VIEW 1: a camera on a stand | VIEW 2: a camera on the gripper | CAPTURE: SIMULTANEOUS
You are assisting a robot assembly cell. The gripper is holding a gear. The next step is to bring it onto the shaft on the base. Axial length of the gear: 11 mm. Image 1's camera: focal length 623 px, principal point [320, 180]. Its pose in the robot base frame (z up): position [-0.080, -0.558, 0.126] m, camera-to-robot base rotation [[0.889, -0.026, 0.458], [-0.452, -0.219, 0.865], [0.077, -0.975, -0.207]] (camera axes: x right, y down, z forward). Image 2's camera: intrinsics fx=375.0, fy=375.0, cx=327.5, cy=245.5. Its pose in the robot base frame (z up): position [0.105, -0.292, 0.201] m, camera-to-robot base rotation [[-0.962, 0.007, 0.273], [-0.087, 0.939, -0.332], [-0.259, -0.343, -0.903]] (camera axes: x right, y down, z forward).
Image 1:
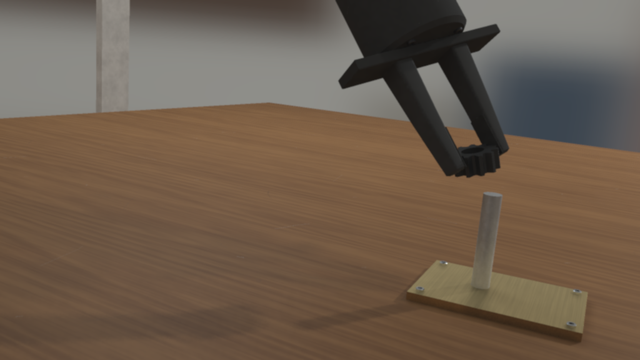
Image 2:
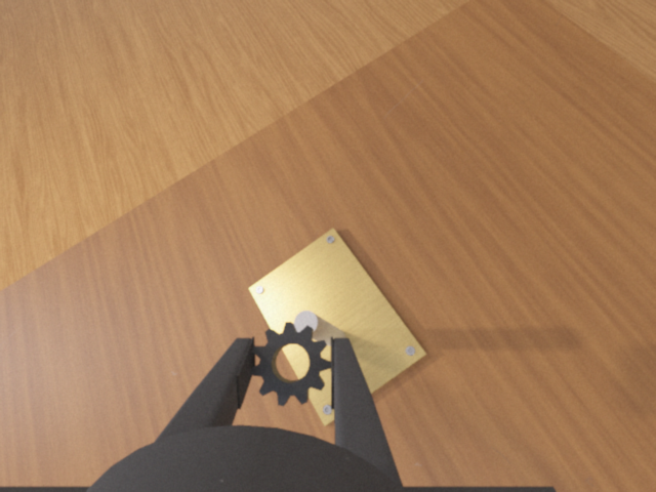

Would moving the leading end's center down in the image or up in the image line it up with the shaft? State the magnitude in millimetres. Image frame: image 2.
up, 15 mm
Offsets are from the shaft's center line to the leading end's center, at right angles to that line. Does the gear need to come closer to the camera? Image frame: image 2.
No.
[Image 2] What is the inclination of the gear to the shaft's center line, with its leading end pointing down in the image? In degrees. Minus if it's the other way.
0
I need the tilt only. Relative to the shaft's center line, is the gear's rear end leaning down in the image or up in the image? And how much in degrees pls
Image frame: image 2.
0°
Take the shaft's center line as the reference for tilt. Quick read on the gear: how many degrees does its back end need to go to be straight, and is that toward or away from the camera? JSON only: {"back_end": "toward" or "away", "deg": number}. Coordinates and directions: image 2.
{"back_end": "away", "deg": 16}
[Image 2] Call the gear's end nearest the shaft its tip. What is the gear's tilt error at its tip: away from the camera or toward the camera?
The tip is off by 16° away from the camera.
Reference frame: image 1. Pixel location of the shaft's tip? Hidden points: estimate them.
[492, 194]
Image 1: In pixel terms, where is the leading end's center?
[475, 169]
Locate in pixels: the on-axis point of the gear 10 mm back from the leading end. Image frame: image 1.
[472, 152]
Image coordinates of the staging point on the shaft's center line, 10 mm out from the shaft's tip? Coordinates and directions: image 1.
[495, 175]
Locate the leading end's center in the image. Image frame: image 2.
[293, 361]
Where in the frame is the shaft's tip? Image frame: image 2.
[305, 322]
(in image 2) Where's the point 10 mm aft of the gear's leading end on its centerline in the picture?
[290, 362]
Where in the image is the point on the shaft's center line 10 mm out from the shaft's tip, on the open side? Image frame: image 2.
[297, 318]
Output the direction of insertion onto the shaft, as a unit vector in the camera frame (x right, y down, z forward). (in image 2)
[0.26, 0.34, 0.90]
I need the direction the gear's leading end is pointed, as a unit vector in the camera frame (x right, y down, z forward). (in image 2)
[0.00, 0.27, 0.96]
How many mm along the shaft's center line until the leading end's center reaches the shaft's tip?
10 mm
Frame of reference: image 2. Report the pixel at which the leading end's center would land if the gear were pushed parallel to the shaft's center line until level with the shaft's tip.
[302, 363]
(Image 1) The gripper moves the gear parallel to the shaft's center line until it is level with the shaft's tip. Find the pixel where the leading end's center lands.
[472, 187]
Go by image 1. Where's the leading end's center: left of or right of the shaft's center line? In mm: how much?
left, 11 mm
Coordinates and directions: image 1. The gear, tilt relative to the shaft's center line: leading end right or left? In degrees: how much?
right, 14°
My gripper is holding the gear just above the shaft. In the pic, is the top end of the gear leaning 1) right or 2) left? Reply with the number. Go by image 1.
2
